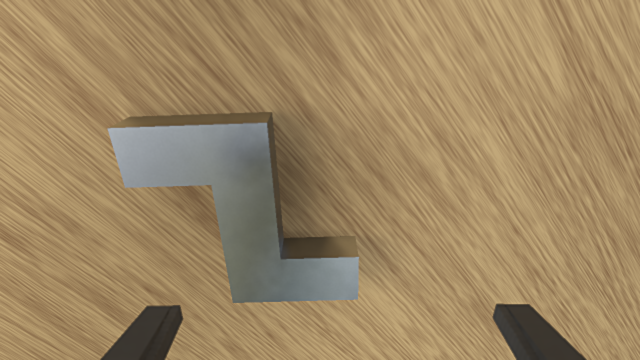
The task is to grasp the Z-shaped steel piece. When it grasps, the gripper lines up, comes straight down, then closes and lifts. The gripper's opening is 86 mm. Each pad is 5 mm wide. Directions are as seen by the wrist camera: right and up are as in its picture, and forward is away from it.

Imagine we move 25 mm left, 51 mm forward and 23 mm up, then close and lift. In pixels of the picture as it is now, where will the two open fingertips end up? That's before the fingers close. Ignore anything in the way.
(170, 211) and (374, 210)

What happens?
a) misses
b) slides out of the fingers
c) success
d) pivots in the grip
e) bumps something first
c

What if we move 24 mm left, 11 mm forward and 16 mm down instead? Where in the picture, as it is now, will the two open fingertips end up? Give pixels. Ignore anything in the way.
(119, 350) and (398, 349)

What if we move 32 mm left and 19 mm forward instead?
(108, 289) and (367, 288)

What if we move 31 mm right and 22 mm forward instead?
(297, 287) and (552, 286)
